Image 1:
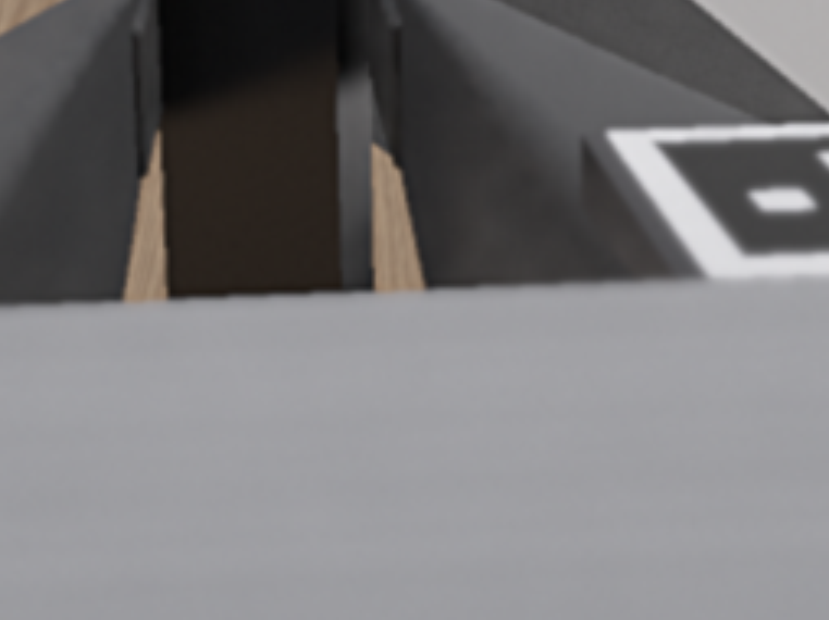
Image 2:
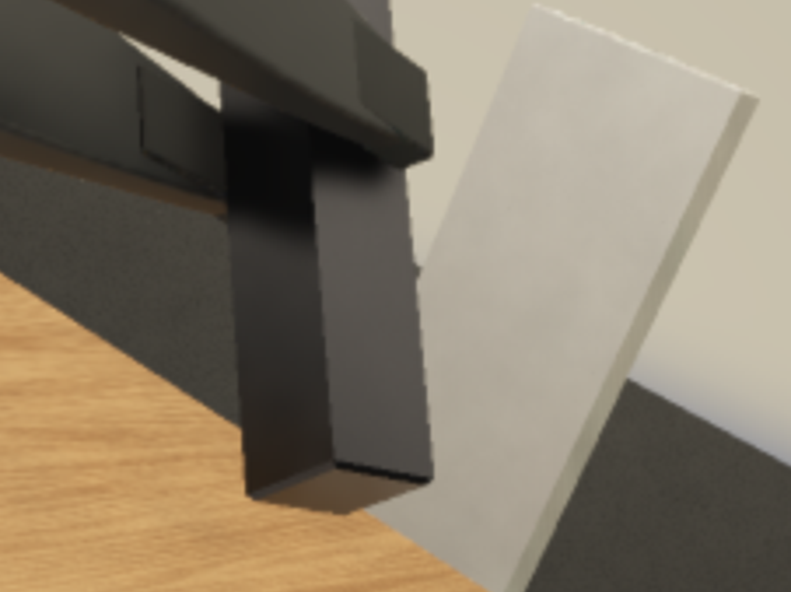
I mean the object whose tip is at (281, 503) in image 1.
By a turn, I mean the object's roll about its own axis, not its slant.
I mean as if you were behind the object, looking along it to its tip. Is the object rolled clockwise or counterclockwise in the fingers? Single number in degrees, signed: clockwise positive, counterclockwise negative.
14
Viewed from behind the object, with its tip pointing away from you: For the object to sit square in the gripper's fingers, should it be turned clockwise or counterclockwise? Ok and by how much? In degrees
counterclockwise, 14°
